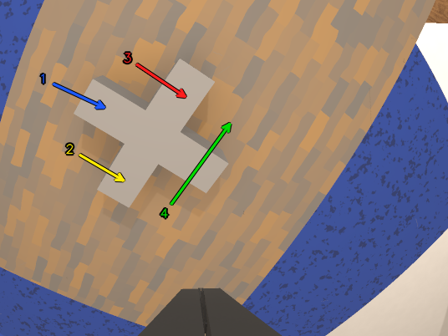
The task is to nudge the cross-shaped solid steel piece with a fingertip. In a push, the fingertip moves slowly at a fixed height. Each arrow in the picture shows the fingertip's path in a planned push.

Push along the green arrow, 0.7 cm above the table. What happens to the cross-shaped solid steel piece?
It slides, and turns counterclockwise by about 45° (seen from above).

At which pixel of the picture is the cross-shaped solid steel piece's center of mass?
[153, 131]

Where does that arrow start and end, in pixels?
From [171, 203] to [229, 124]
